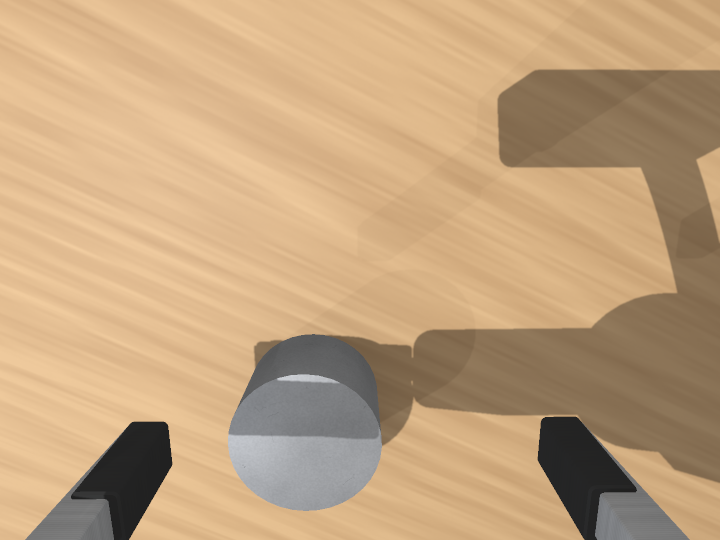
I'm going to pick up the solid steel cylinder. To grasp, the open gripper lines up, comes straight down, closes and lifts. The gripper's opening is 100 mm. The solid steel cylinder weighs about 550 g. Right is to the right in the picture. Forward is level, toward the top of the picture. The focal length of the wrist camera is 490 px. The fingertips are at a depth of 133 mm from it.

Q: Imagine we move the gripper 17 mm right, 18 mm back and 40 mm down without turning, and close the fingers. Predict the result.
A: A finger hits the solid steel cylinder on the way in.

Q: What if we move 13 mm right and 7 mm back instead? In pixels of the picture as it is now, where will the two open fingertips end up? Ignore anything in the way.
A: (220, 465) and (582, 461)

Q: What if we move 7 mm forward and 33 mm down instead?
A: (205, 367) and (504, 364)

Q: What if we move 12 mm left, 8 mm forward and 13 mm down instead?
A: (143, 395) and (483, 391)

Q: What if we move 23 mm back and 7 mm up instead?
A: (169, 536) and (540, 531)

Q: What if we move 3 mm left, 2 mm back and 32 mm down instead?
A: (196, 395) and (494, 391)

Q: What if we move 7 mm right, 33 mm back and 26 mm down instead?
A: (229, 484) and (523, 481)

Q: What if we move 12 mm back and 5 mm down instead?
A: (181, 469) and (528, 465)
